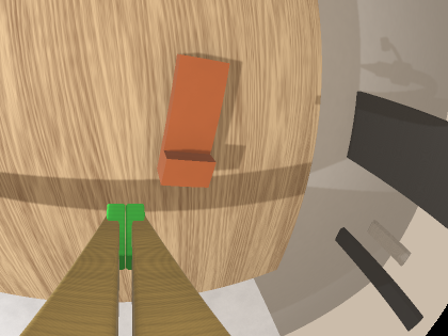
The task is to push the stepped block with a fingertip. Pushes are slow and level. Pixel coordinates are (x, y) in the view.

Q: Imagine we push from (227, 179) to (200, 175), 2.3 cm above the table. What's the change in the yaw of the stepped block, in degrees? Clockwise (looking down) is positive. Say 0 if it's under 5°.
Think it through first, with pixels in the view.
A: In the view, it goes mostly left.
The center of mass is at (191, 131). Projected to the push's height, it's at (194, 135).
The push's line passes below the center of mass.
Pushing left, below the center of mass, turns it clockwise.
Answer: 11
